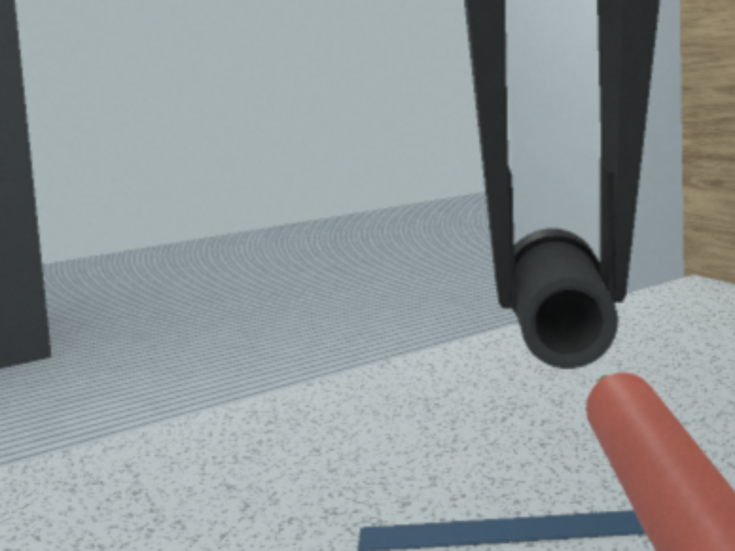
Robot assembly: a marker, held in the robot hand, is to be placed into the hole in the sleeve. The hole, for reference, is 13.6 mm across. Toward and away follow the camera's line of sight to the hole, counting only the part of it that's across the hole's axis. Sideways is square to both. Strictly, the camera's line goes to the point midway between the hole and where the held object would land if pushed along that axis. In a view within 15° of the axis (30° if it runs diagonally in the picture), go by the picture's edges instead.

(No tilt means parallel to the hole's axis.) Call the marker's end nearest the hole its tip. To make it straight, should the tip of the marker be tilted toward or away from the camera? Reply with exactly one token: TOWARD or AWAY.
TOWARD
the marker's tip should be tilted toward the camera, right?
yes
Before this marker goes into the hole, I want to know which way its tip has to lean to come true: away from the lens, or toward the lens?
Toward the lens
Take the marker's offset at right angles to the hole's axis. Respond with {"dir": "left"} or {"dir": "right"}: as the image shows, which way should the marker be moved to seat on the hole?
{"dir": "left"}
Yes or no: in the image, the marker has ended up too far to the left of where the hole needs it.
No
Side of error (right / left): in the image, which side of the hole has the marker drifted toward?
Right
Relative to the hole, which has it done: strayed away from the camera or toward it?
away
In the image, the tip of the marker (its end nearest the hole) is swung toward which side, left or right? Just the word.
left
